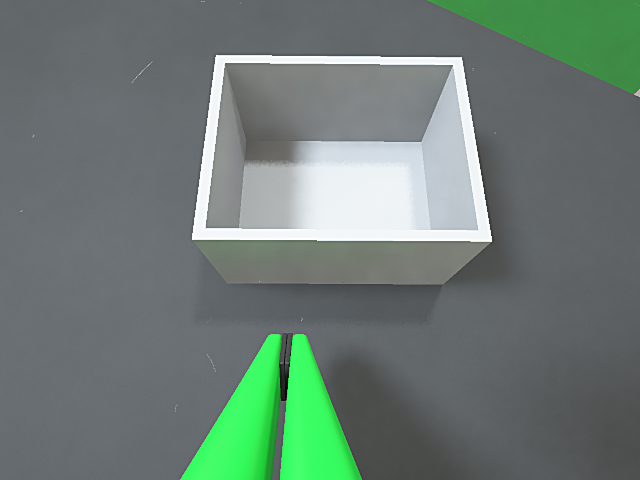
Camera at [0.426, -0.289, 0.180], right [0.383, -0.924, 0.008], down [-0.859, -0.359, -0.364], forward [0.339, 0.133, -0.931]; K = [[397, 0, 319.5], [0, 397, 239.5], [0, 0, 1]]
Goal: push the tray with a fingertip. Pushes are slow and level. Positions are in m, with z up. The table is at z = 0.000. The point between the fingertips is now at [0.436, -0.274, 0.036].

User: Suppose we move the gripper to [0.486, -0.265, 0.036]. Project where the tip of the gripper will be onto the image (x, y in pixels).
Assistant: [319, 221]

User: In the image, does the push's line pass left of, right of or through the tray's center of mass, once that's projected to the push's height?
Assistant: Through it

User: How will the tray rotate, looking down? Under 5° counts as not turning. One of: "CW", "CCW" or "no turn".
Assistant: no turn

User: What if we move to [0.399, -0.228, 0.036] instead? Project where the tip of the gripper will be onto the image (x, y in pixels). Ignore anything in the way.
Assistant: [118, 400]

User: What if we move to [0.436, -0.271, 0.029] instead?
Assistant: [281, 349]
